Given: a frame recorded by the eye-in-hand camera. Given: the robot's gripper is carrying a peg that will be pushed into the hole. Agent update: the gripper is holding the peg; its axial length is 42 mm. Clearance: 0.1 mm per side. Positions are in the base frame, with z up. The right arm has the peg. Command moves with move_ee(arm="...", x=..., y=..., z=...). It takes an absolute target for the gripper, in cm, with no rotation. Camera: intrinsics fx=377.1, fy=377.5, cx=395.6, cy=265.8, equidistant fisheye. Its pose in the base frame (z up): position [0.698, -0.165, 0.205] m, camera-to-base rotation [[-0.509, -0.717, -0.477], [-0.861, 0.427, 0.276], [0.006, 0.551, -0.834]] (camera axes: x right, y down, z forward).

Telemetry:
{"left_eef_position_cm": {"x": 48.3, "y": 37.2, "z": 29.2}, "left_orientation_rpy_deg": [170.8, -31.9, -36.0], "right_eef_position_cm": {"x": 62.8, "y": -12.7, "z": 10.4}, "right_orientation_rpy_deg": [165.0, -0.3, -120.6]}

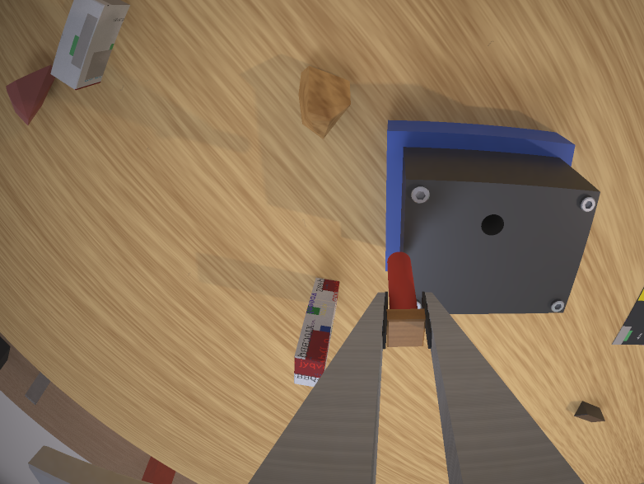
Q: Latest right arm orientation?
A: [165.0, -0.3, -120.6]
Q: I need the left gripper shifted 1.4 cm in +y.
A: move_ee(arm="left", x=48.3, y=38.6, z=29.2)
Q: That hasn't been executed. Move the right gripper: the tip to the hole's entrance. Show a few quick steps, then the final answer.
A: Now at {"x": 62.8, "y": -12.7, "z": 10.4}
Move by {"x": -0.8, "y": -3.9, "z": -0.7}
x: 62.8 - 0.8 = 62.0
y: -12.7 - 3.9 = -16.6
z: 10.4 - 0.7 = 9.7
=> move_ee(arm="right", x=62.0, y=-16.6, z=9.7)
